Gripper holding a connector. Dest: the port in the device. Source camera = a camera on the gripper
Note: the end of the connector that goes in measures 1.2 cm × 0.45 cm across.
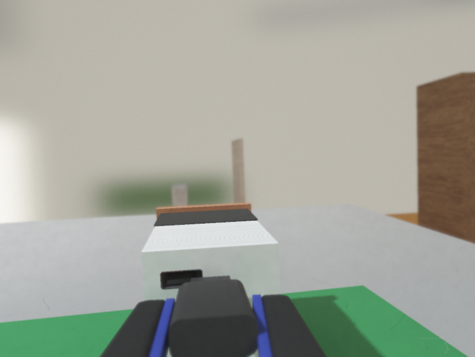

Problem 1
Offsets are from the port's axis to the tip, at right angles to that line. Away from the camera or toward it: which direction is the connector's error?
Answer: Away from the camera.

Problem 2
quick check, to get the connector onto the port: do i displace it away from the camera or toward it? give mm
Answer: toward the camera, 0.9 mm

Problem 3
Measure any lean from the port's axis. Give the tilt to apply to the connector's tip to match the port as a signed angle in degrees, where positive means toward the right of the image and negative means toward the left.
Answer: -1.6°

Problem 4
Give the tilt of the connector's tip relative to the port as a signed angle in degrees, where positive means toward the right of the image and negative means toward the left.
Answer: +1.6°

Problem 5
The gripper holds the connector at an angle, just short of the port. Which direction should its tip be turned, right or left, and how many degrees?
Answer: Left, 1.6 degrees

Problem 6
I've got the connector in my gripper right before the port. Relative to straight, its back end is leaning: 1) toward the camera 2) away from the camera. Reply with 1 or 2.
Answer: 1

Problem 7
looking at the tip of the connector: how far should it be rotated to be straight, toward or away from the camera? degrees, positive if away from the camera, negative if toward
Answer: -3.9°

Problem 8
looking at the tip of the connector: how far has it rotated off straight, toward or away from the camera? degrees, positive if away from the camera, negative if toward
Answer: +3.9°

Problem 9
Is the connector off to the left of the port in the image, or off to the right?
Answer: It's off to the right.
